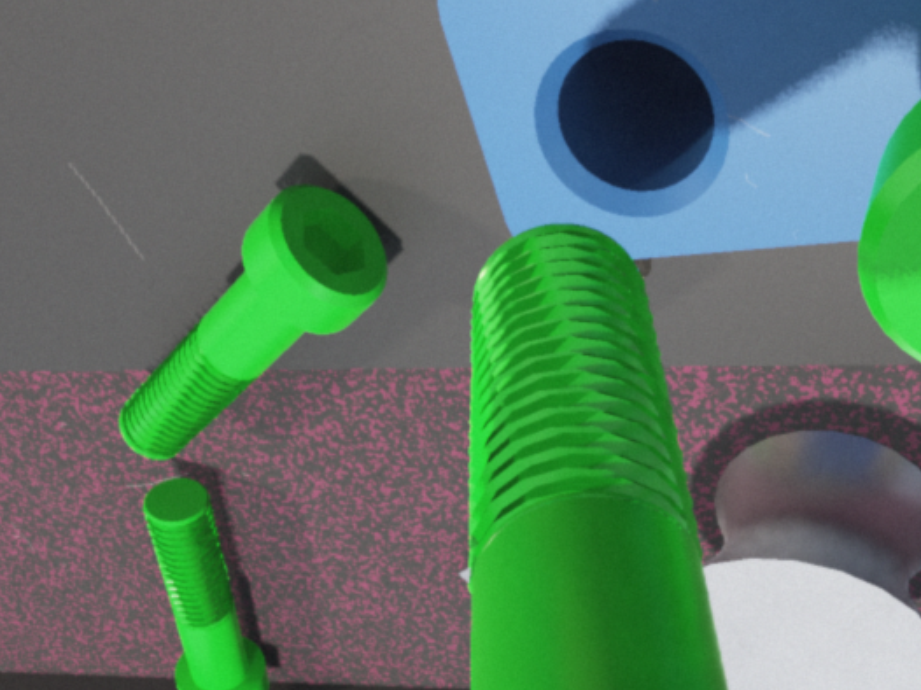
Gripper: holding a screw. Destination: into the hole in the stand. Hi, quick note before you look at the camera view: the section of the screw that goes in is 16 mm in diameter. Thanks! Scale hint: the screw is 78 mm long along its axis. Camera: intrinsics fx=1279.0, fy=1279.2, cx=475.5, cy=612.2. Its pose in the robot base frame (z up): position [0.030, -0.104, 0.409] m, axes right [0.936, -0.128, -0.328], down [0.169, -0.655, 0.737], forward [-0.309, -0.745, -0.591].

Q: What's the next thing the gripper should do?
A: Tilt the screw's tail end 15° left and 16° away from the camera, pivoting on its tip. Move the screw 0.12 cm left and 0.12 cm away from the camera. Then guide it straight in.
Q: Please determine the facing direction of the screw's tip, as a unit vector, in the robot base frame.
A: [-0.34, -0.13, -0.93]
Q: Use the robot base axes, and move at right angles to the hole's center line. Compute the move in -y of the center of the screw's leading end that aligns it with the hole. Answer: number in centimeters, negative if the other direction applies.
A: 0.05
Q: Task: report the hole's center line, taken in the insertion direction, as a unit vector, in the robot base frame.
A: [0.00, 0.00, -1.00]
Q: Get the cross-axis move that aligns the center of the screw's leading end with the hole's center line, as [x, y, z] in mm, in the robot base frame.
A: [-1.6, -0.5, 0.0]
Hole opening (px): (629, 128)
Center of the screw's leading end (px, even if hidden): (558, 301)
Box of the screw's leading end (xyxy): [478, 226, 638, 371]
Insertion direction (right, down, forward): [0.33, -0.74, 0.59]
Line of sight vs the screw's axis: 28°
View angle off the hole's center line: 32°
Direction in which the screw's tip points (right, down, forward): [0.00, -0.66, 0.75]
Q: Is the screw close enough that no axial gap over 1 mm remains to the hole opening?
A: No
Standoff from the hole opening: 3.12 cm
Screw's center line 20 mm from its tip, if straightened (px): (486, 447)
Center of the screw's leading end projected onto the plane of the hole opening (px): (644, 125)
